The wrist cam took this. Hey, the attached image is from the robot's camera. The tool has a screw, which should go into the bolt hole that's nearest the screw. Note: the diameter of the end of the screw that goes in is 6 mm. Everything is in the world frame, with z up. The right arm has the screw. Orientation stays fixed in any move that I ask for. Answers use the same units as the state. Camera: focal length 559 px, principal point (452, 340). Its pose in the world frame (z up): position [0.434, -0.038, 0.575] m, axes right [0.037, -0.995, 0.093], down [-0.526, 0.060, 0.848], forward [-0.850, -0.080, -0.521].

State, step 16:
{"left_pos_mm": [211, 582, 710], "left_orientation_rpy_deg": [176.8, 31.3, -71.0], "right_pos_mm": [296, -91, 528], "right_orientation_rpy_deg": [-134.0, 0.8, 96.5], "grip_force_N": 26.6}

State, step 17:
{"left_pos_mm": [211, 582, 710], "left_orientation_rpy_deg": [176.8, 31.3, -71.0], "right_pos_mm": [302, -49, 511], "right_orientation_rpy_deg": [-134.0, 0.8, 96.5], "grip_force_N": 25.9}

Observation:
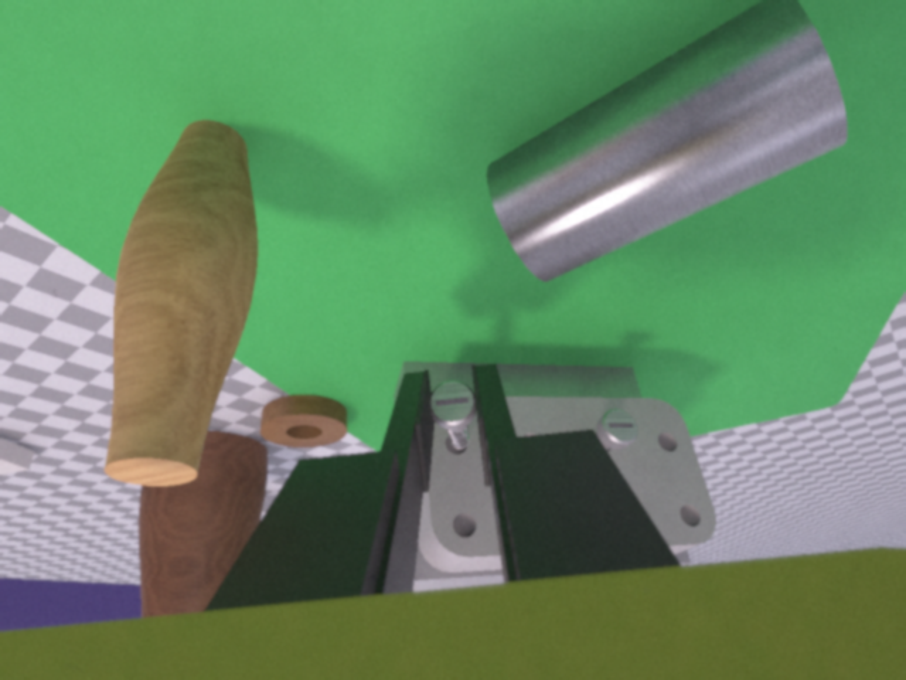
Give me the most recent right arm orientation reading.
[-134.0, 0.8, 96.5]
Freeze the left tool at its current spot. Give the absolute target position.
[211, 582, 710]
